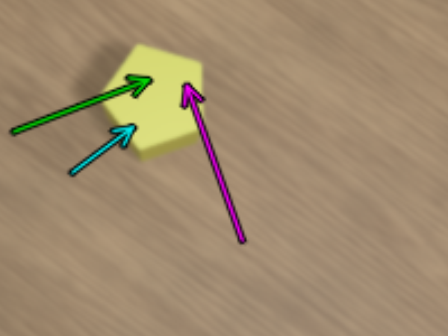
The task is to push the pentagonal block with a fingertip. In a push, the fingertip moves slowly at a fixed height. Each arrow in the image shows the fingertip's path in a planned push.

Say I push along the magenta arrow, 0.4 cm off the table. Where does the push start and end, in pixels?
From (242, 241) to (186, 85)

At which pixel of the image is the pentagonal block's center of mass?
(156, 106)

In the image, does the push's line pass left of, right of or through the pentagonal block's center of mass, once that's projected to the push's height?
Right of it

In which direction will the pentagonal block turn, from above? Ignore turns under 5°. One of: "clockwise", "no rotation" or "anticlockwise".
anticlockwise
